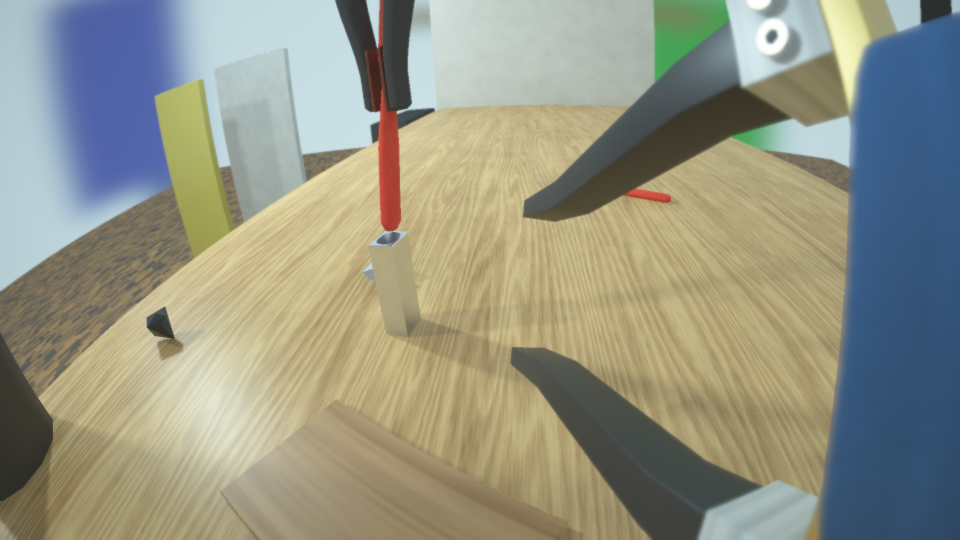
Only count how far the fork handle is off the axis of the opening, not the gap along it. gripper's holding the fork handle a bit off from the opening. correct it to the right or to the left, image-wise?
to the left

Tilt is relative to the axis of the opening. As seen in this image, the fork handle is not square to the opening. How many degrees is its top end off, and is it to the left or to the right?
6 degrees, to the right

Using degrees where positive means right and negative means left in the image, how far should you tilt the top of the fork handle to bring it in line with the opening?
-6°

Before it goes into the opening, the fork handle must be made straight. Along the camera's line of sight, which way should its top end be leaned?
Toward the camera

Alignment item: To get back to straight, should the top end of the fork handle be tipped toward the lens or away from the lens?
The top end should be tipped 5° toward the lens.

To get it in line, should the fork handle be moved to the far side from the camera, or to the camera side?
To the camera side, 4 mm.

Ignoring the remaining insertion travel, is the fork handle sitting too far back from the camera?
Yes.
